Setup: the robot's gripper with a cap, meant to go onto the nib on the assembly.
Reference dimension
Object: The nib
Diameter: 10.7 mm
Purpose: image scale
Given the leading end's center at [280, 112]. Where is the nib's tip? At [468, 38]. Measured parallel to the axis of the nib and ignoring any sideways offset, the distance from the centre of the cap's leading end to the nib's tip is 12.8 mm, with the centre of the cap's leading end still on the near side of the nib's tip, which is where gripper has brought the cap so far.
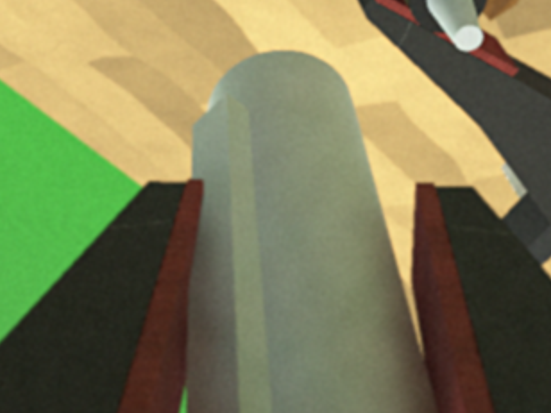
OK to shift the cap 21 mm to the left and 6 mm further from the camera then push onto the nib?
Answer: No. That move goes the wrong way. Tilt the cap's rear end 2° further from the camera, pivoting on its leading end. Shift the cap 21 mm to the right and 6 mm further from the camera. Then push it straight on.
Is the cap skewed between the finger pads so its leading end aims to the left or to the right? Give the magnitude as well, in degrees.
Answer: 6° left
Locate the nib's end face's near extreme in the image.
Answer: [465, 26]
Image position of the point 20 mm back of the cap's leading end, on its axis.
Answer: [298, 248]
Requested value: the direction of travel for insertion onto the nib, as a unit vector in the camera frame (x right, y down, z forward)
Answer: [-0.10, -0.44, 0.89]
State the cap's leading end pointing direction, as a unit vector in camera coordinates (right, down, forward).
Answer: [-0.11, -0.40, 0.91]
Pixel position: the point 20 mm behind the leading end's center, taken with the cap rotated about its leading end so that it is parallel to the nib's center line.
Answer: [298, 256]
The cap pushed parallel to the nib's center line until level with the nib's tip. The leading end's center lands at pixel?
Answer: [272, 46]
